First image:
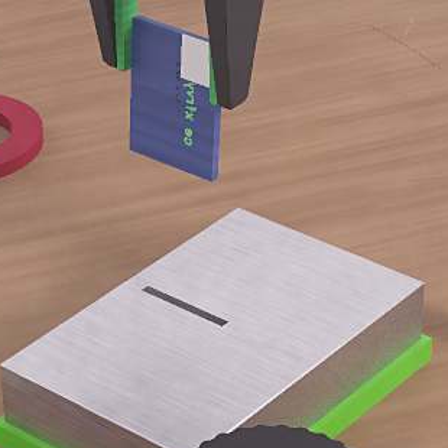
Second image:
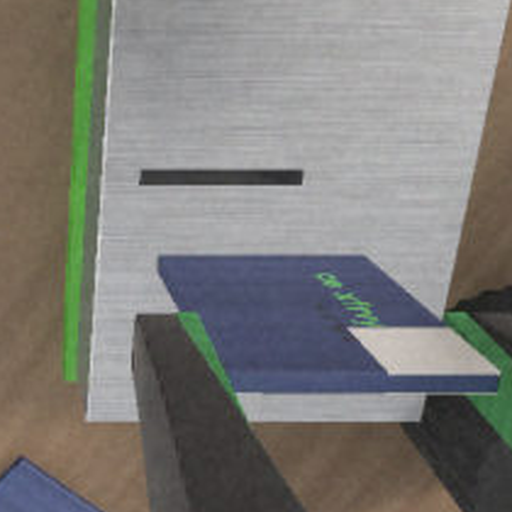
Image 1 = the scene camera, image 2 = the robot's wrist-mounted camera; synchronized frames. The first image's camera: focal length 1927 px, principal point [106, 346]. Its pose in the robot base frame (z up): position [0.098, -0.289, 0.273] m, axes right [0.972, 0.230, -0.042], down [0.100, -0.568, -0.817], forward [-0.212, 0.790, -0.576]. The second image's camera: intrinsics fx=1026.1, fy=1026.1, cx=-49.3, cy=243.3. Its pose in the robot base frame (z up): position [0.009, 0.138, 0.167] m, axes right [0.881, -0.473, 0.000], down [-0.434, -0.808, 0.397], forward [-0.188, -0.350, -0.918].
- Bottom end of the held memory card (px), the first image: [172, 164]
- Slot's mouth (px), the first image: [184, 305]
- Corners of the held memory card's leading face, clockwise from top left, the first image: [129, 150], [135, 147], [217, 179], [211, 182]
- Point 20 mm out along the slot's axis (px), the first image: [182, 232]
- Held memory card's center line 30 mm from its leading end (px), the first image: [177, 38]
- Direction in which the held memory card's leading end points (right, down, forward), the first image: [-0.02, 0.86, 0.52]
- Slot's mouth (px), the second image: [221, 177]
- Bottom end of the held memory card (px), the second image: [259, 262]
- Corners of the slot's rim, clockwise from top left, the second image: [140, 169], [304, 169], [301, 185], [139, 185]
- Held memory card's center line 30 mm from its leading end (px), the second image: [354, 373]
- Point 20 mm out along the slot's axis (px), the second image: [258, 229]
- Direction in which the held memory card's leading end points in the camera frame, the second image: [0.00, -0.31, 0.95]
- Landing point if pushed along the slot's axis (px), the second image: [194, 164]
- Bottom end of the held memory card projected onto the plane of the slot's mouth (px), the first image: [176, 295]
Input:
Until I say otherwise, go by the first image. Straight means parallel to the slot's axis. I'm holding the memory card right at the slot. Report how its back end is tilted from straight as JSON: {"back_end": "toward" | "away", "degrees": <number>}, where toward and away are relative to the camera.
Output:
{"back_end": "away", "degrees": 4.0}
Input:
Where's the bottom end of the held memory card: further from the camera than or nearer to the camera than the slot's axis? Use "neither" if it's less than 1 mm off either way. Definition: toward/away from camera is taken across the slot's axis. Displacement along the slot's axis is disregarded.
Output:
Further
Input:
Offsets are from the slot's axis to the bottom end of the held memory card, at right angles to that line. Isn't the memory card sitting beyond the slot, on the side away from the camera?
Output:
Yes
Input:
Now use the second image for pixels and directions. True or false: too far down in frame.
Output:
False
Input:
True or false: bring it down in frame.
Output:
True
